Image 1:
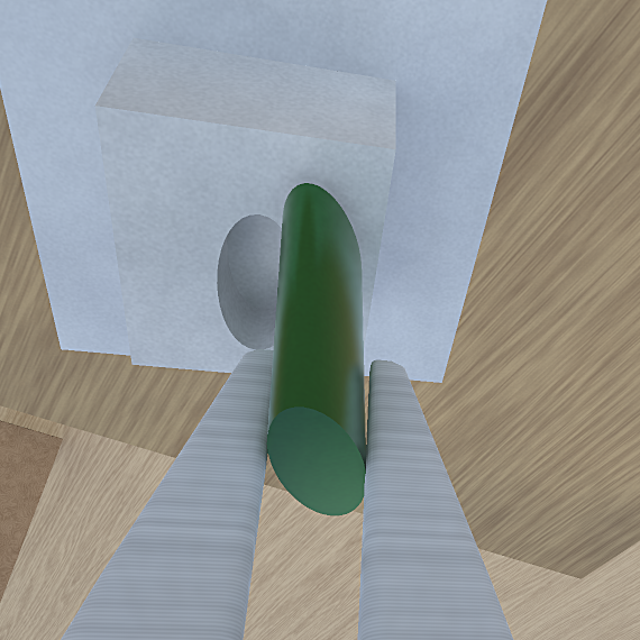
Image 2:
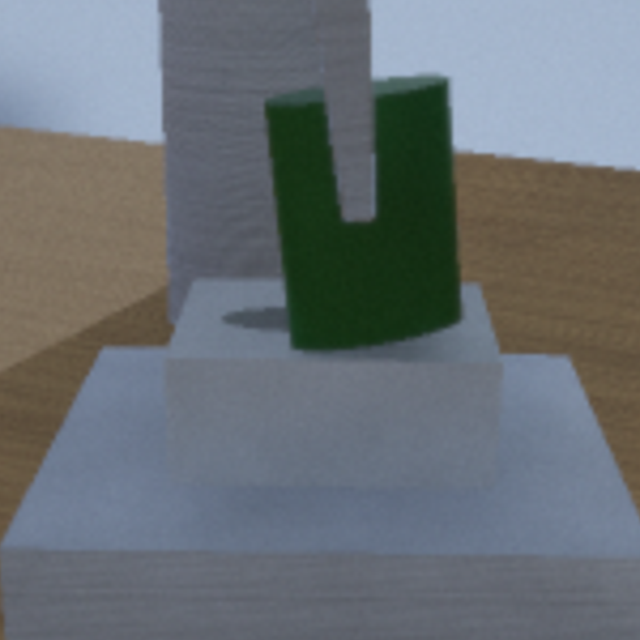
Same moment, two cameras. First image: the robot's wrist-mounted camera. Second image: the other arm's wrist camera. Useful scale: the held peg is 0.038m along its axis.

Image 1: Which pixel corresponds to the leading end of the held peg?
(323, 252)
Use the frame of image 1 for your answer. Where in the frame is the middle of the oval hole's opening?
(257, 287)
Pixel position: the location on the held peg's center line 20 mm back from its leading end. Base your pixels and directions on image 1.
(321, 353)
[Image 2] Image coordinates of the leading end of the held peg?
(377, 331)
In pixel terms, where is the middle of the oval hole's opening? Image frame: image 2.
(312, 319)
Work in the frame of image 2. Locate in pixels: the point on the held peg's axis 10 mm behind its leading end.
(372, 270)
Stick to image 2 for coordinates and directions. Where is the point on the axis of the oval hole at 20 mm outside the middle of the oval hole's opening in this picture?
(313, 199)
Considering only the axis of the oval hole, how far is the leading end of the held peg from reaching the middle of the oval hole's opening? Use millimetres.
1.7 mm
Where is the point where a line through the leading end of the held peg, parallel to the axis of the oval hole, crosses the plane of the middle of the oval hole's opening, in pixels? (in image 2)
(377, 341)
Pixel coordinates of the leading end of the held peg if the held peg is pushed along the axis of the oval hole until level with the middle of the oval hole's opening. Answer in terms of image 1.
(324, 245)
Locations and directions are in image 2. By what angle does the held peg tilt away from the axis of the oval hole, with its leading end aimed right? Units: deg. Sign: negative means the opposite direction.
5.9
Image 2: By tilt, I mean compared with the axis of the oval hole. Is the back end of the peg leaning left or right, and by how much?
Left, 5.9°
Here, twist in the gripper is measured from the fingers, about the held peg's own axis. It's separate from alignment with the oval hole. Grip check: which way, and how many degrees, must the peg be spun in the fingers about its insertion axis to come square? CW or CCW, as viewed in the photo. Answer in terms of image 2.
CW 14.8°
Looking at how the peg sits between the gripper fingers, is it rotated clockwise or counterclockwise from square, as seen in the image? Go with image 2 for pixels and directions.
Counterclockwise
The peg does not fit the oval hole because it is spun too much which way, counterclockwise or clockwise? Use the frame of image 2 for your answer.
counterclockwise
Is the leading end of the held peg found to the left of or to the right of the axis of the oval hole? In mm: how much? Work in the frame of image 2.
10.5 mm right
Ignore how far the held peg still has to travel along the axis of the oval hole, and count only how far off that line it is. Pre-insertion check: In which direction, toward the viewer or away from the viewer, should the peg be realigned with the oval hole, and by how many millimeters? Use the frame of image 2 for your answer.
Away from the viewer, 10.0 mm
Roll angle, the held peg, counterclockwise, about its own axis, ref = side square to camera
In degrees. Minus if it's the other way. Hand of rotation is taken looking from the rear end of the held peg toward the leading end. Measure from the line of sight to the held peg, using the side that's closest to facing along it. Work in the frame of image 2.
14.3
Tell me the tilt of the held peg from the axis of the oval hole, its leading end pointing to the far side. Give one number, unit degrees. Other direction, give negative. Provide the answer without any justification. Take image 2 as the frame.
3.3
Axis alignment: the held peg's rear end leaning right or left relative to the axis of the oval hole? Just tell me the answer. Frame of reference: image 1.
Right
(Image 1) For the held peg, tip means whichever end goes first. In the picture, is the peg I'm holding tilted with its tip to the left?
Yes
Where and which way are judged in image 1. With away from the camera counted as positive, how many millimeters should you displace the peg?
11.1 mm
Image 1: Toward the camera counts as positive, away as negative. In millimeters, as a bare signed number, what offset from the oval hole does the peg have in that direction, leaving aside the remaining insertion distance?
11.1
